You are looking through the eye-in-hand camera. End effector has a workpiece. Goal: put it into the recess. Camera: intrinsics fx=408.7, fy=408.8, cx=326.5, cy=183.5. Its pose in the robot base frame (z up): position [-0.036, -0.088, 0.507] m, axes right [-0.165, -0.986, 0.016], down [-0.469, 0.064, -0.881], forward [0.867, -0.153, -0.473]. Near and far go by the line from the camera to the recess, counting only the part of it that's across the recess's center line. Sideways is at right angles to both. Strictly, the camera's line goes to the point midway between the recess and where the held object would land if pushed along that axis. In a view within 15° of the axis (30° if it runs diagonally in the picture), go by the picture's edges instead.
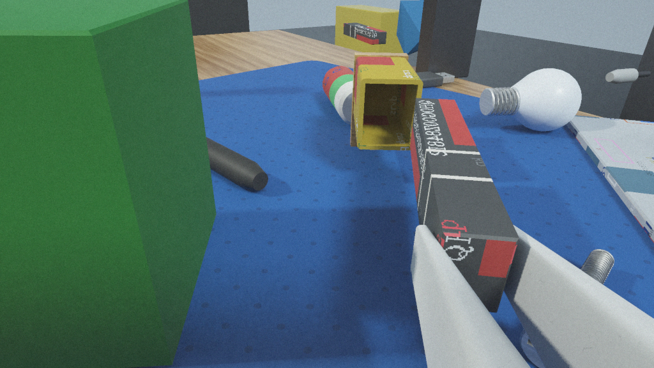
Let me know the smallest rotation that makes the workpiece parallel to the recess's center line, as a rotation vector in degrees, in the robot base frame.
[0, 1, 6]

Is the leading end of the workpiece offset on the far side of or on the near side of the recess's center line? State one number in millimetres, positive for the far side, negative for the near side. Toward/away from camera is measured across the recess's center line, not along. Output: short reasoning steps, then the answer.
Tip at x=431, y=123, recess at x=388, y=116
Gap along the axis ≈ 4.5 mm
Pushed straight in, it lands at x=428, y=118
Its miss has a component of 19.8 px to the far side
Scale that way ≈ 2.66 px/mm
Offset = 19.8 / 2.66 = 7.4 mm
So: 7.4

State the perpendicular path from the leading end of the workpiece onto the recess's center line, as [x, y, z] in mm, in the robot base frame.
[2.6, 13.8, 0.6]

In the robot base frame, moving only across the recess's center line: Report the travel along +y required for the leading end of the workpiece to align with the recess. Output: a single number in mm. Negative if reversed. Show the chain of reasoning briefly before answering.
Move right ≈ -11.9 mm, along [-0.16, -0.86, 0.49]
Move to the far side ≈ -7.4 mm, along [-0.09, -0.48, -0.87]
y: -11.9 × -0.86 + -7.4 × -0.48 = 13.8 mm
So: 13.8

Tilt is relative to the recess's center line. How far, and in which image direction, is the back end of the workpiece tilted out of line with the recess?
6° to the left

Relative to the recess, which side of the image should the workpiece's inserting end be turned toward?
Left

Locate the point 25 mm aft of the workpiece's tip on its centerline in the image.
x=439, y=153

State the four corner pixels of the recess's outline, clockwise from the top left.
x=365, y=83, x=418, y=84, x=410, y=146, x=361, y=145

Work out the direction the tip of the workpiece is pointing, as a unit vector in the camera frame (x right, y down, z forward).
[0.13, -0.48, 0.87]

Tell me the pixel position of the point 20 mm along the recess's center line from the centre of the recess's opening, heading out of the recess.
x=396, y=137

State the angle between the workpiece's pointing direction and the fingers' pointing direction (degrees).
12

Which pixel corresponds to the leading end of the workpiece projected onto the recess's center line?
x=390, y=120

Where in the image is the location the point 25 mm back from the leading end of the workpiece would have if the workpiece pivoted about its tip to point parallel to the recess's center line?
x=448, y=152
